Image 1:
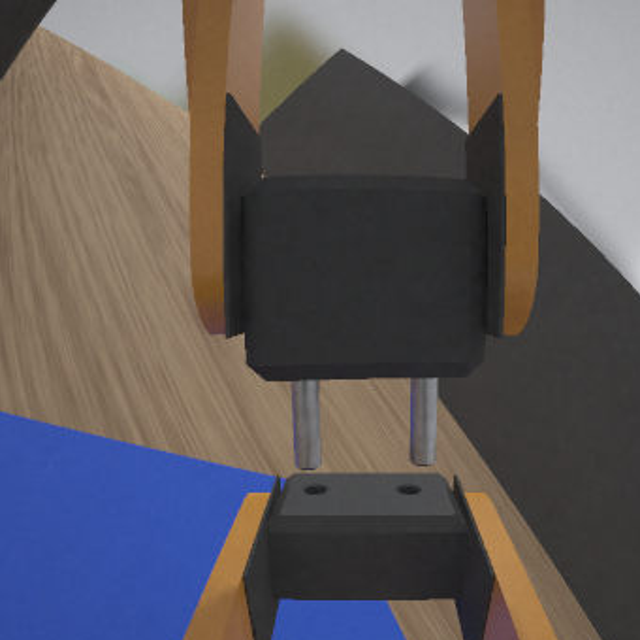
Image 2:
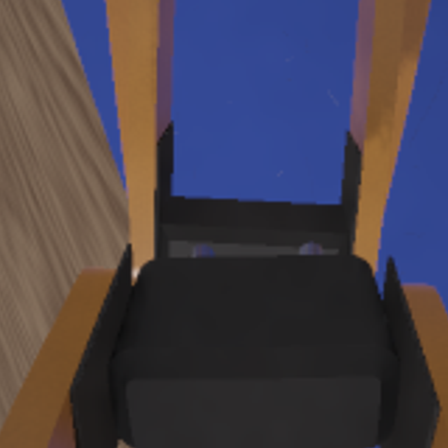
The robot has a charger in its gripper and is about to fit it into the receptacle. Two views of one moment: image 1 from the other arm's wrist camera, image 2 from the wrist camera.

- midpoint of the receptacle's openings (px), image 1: (362, 489)
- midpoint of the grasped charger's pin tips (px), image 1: (365, 465)
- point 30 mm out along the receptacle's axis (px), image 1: (362, 339)
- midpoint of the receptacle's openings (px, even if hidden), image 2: (256, 302)
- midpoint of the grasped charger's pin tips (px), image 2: (256, 253)
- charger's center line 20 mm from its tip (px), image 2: (255, 311)
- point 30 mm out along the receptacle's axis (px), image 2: (253, 393)
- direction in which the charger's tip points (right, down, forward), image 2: [0.01, -0.40, 0.92]
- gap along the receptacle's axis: 10.9 mm
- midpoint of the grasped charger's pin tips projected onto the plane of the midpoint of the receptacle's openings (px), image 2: (257, 228)
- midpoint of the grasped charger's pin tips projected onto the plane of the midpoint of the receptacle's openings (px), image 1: (365, 524)

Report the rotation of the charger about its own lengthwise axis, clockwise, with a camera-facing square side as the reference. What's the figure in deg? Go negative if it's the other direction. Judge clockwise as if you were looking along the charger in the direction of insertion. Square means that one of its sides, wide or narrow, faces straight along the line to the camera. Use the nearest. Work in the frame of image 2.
-2

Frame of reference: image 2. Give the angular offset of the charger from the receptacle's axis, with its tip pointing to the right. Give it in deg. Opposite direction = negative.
-1

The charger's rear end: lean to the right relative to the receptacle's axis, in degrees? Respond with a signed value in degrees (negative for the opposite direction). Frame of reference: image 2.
1

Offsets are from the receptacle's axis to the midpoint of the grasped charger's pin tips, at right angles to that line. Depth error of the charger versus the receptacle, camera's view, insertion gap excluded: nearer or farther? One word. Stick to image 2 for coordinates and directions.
nearer

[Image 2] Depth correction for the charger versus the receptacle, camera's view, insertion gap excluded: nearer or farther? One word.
farther

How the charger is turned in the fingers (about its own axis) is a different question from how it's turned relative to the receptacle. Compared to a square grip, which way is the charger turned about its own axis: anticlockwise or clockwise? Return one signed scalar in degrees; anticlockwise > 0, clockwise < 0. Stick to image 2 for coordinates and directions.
4

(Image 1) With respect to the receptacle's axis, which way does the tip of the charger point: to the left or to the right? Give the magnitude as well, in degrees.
1° right

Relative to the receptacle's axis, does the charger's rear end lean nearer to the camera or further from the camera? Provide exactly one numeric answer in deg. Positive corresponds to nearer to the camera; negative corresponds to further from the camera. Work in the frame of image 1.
0
